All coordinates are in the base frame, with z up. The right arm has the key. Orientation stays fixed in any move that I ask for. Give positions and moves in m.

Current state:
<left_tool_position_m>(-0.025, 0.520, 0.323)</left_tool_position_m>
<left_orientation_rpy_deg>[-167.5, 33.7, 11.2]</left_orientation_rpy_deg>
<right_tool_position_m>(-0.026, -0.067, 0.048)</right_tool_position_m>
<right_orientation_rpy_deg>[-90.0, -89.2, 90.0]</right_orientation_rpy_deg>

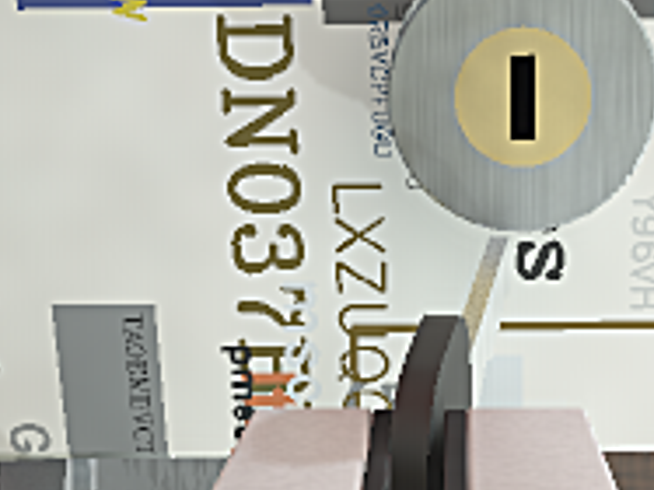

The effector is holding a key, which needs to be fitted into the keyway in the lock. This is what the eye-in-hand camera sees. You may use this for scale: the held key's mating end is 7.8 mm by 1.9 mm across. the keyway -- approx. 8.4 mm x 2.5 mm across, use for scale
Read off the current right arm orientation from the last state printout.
[-90.0, -89.2, 90.0]
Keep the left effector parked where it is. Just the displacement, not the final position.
(0.000, 0.000, 0.000)
